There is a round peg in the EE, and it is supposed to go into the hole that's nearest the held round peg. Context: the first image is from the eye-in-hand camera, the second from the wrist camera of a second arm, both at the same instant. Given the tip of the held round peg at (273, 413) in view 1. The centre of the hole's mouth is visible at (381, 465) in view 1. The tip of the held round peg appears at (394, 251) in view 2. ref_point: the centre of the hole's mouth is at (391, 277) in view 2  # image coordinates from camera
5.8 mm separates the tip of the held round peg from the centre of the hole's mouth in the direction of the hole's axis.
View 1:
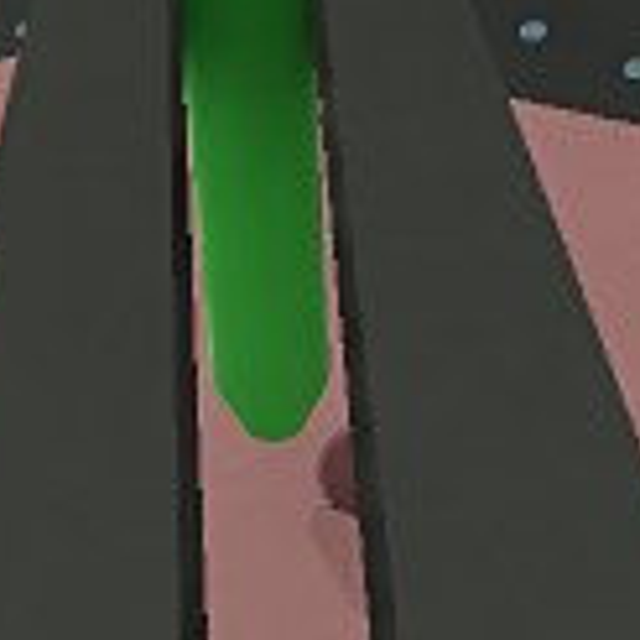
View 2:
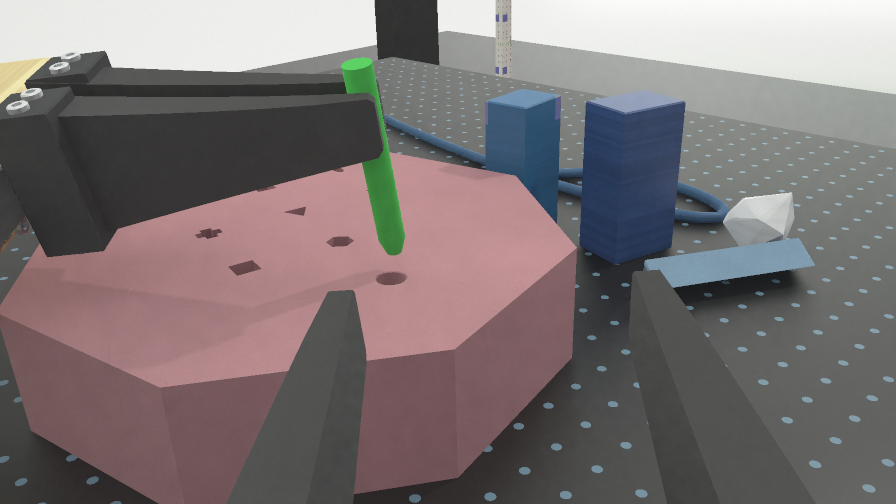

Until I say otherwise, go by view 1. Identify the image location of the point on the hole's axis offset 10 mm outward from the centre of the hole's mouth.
(353, 364)

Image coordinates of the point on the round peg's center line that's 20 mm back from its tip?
(260, 216)

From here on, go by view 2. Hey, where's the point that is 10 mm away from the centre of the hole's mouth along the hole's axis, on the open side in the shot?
(389, 247)

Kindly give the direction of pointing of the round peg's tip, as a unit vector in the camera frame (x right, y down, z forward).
[0.13, 0.82, 0.56]

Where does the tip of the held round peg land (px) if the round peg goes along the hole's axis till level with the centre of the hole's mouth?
(395, 268)

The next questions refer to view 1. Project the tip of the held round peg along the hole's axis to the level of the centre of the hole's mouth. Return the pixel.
(291, 471)

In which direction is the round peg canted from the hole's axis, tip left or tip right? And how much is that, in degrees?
9 deg left

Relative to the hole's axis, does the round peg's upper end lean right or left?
Right

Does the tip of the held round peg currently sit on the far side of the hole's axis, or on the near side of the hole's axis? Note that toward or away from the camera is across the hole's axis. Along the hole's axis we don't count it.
Far side

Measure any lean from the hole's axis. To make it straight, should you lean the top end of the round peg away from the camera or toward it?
away

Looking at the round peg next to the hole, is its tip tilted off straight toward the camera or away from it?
Its tip is tilted off away from the camera.
